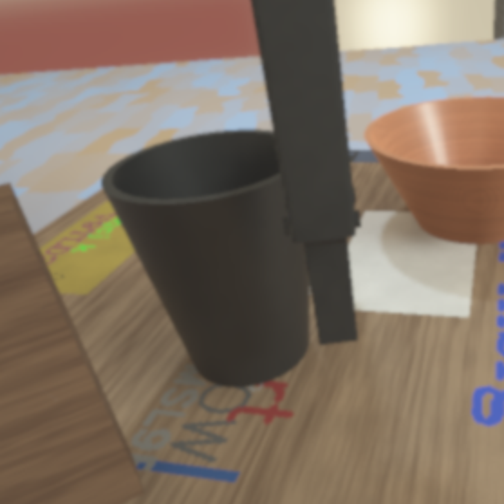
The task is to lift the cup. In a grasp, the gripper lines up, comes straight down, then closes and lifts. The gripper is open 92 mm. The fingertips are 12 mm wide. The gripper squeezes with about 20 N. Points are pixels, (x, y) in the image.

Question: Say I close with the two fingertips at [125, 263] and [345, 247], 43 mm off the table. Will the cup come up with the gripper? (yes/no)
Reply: yes
